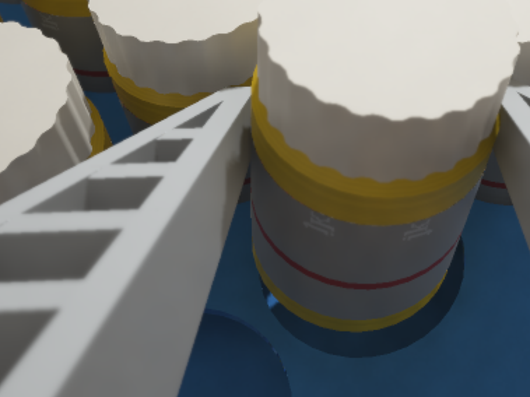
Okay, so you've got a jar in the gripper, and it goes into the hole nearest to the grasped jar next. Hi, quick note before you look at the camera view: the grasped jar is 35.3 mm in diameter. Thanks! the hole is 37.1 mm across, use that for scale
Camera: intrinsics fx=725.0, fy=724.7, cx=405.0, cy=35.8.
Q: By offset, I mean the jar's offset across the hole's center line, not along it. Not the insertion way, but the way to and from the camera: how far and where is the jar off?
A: 1.2 mm too far from the camera

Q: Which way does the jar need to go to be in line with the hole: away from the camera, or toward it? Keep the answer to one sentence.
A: It needs to go toward the camera.

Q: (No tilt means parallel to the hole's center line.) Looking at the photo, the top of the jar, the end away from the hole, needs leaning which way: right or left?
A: left

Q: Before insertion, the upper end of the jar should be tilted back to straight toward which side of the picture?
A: Left

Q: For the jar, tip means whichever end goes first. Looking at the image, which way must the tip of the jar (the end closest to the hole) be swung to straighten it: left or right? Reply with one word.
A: right

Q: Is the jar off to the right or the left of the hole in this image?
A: The left

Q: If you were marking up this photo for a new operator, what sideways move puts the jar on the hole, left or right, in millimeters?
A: Right, 1.6 mm
